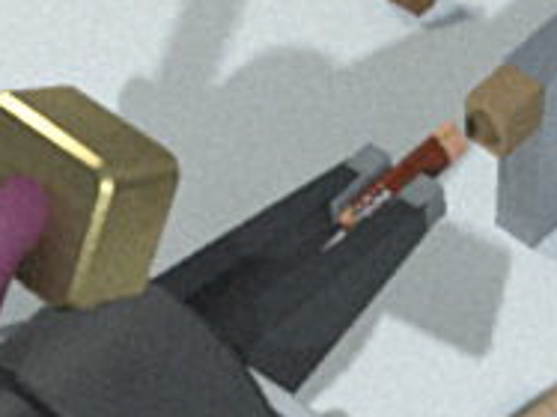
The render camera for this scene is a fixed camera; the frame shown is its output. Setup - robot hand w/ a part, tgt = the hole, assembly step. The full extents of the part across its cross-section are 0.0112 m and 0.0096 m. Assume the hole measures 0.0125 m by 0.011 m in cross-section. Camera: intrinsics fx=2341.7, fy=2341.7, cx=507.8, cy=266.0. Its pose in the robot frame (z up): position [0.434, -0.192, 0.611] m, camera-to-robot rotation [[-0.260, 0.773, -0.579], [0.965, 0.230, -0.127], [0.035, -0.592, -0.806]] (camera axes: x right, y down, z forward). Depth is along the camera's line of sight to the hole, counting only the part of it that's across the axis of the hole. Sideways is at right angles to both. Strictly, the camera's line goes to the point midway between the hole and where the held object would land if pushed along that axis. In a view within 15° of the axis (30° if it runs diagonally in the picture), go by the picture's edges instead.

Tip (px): [454, 138]
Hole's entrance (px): [483, 129]
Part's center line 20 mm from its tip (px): [402, 183]
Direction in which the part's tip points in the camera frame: [0.65, -0.60, 0.46]
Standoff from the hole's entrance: 8 mm
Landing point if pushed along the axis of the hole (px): [474, 120]
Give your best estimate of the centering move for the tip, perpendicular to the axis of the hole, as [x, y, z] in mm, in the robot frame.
[1.3, 2.9, -1.1]
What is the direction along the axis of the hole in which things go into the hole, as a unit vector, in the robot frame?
[-0.91, 0.42, 0.00]
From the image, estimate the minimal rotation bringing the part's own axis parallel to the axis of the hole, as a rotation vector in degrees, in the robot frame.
[0, 0, 1]
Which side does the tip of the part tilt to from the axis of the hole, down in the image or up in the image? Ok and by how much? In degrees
0.4° down
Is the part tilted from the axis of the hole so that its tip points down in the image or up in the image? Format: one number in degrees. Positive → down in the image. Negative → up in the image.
+0.4
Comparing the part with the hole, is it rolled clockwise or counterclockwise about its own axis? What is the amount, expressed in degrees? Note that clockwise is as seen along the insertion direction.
Can't tell exactly from this view: probably between 21.0° clockwise and 12.0° counterclockwise. I'd look again from closer, or from another side.
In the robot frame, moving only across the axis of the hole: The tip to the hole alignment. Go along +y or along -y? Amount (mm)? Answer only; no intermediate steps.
3 mm +y
